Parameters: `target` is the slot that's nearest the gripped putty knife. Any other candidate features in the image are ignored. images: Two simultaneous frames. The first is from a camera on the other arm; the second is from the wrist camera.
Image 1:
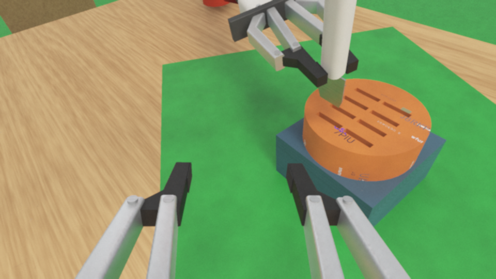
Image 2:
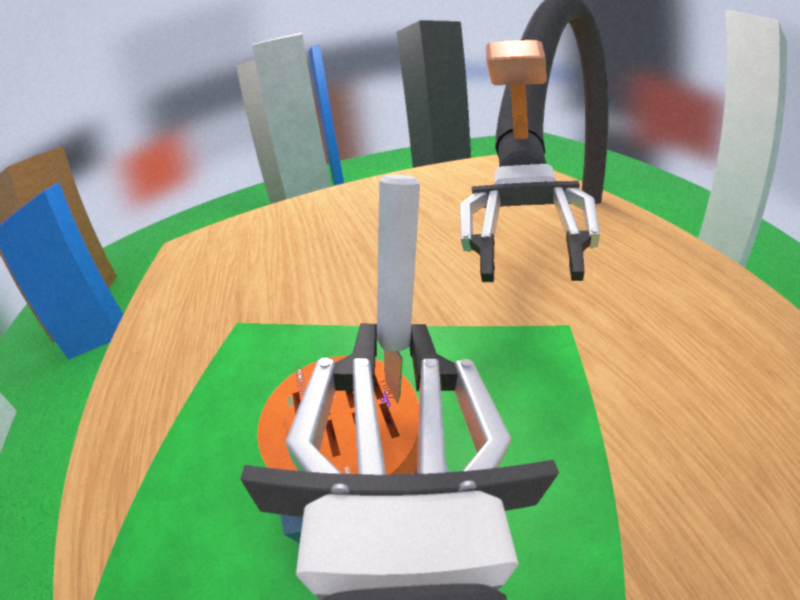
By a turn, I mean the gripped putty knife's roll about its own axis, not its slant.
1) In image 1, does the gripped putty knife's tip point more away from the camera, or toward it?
away
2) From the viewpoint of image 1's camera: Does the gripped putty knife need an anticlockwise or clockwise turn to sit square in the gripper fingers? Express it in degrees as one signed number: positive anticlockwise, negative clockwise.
-19
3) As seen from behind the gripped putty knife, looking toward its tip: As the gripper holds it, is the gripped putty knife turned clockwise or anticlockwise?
anticlockwise
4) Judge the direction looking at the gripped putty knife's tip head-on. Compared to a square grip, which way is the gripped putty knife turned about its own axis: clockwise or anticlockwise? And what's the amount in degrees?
clockwise, 19°
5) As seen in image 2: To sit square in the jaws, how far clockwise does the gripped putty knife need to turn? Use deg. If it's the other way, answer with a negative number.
19
